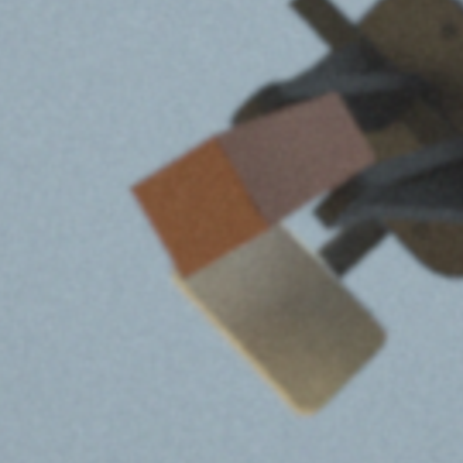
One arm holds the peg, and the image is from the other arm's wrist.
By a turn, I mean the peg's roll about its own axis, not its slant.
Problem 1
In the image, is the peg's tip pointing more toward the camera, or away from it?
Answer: Toward
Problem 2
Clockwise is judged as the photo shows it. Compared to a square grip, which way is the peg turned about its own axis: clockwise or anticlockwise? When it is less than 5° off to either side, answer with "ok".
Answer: Clockwise
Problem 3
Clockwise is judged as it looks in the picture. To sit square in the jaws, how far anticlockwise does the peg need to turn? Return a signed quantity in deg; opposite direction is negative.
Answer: 14
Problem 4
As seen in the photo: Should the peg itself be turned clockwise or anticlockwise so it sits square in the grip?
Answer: Anticlockwise
